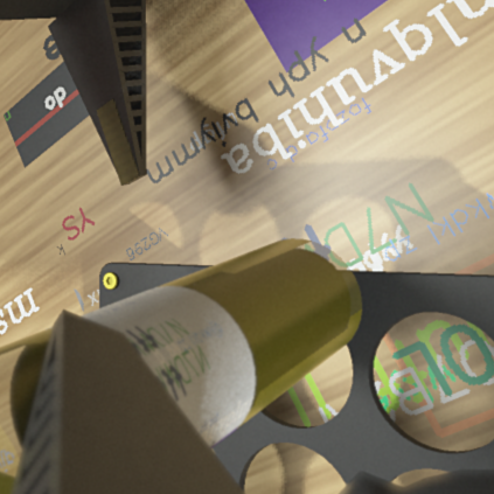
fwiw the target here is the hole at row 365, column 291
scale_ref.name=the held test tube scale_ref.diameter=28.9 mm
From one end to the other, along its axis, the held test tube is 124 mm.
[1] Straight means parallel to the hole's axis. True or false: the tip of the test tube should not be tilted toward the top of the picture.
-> True
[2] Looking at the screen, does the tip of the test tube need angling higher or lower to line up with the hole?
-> Lower
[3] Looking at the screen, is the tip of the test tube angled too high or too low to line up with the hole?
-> Too high
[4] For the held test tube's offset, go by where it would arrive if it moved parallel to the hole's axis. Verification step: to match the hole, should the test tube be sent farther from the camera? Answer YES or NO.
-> YES
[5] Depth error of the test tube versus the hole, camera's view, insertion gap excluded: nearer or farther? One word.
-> nearer
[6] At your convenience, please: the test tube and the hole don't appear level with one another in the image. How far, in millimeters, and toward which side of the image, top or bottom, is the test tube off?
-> Toward the top, 15.4 mm
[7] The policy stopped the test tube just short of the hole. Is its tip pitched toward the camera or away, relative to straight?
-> Its tip is pitched away from the camera.
